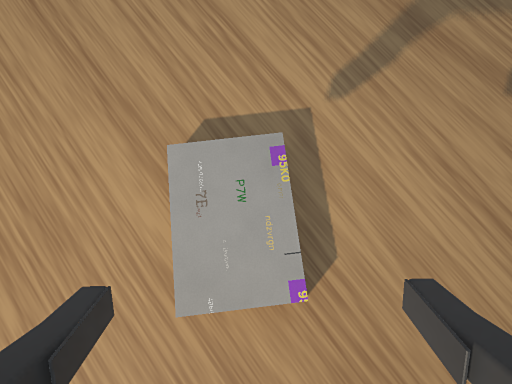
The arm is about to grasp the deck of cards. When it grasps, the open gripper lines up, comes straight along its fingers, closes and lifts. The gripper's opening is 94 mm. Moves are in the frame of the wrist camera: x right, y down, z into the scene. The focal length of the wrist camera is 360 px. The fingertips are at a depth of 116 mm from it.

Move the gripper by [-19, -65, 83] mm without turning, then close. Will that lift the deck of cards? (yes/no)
no

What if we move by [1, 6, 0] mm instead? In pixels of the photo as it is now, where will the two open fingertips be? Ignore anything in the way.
[115, 320] and [406, 313]

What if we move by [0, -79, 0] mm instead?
[112, 55] and [403, 48]

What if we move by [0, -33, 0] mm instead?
[112, 198] and [403, 191]
